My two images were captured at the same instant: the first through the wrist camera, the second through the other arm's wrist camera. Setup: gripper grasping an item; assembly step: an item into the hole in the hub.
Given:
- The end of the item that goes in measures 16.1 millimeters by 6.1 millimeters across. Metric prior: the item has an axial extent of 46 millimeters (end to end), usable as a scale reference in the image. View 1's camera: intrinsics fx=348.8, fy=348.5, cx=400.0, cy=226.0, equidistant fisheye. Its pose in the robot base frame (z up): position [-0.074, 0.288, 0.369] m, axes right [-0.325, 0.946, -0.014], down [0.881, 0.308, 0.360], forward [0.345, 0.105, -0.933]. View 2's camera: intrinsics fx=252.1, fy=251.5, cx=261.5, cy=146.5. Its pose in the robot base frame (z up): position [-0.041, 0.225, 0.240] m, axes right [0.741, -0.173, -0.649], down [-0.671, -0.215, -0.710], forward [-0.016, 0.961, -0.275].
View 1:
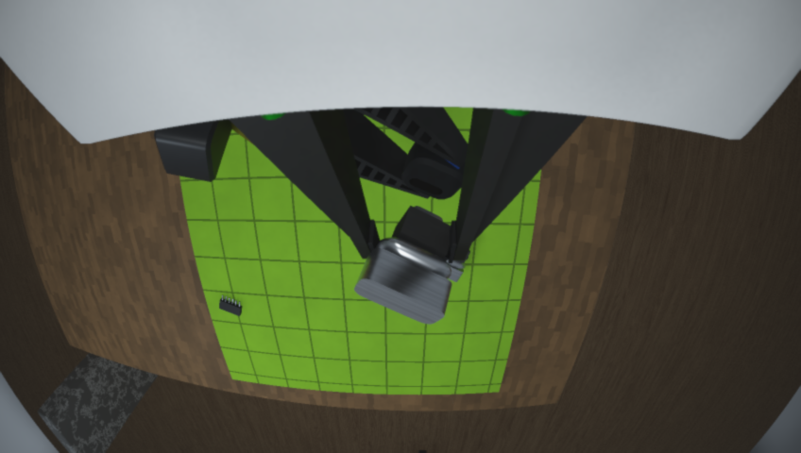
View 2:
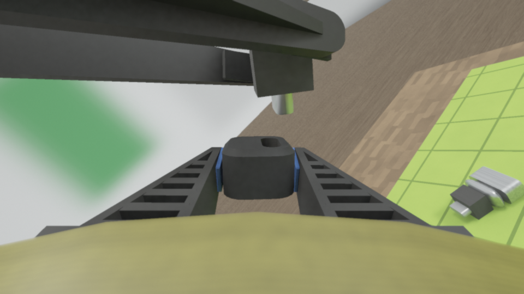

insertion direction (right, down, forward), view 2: [0.00, 0.98, 0.22]
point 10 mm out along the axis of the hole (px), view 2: (270, 113)
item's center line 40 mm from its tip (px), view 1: (403, 290)
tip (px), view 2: (282, 110)
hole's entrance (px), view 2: (270, 142)
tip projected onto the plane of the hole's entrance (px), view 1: (431, 196)
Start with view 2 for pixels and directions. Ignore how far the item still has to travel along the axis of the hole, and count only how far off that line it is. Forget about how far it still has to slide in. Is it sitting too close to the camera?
No
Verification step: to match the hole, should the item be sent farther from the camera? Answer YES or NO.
NO
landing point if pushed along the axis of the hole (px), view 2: (282, 139)
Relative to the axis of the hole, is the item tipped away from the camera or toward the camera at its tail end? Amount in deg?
toward, 7°
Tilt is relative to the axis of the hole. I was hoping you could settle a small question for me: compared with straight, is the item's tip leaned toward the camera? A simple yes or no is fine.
No
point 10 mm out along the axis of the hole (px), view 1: (421, 204)
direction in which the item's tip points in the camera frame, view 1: [0.28, -0.75, 0.60]
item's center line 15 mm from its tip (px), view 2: (278, 67)
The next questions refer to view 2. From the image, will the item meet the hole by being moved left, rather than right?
Yes
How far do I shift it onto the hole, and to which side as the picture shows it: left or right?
4 mm to the left
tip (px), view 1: (427, 215)
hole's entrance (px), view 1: (425, 186)
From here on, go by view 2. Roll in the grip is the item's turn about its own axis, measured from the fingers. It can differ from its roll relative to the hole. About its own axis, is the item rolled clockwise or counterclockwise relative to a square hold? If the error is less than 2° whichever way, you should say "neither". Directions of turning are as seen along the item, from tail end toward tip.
clockwise
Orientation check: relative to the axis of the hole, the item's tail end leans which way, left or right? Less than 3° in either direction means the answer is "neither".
left
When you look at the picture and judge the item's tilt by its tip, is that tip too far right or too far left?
The tip is too far right.
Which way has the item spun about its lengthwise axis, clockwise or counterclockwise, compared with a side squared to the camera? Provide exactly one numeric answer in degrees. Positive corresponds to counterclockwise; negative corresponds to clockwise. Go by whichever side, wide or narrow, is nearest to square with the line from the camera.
8
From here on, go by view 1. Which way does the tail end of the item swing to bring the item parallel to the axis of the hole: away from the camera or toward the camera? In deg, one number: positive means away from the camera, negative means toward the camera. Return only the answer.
9
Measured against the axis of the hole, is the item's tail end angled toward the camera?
yes
